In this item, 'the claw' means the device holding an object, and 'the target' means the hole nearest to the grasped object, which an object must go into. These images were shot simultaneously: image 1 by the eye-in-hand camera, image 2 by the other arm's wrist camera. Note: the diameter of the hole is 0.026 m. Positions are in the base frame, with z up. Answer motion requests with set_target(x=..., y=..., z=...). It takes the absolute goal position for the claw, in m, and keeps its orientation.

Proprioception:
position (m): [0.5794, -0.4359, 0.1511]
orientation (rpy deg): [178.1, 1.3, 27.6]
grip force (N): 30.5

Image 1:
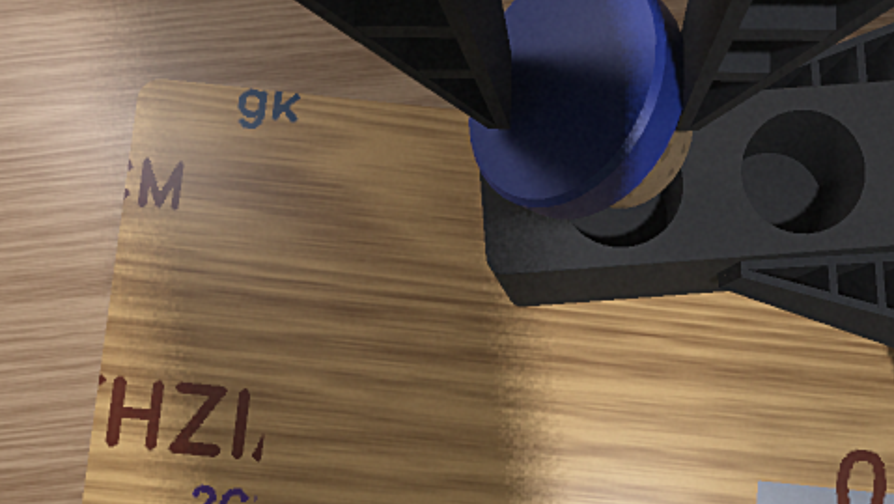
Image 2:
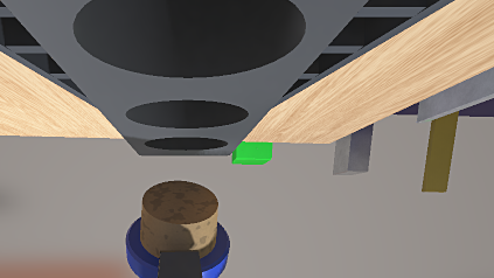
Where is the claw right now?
[0.5794, -0.4359, 0.1511]

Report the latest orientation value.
[178.1, 1.3, 27.6]

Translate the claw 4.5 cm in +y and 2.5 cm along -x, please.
set_target(x=0.5544, y=-0.3909, z=0.1511)
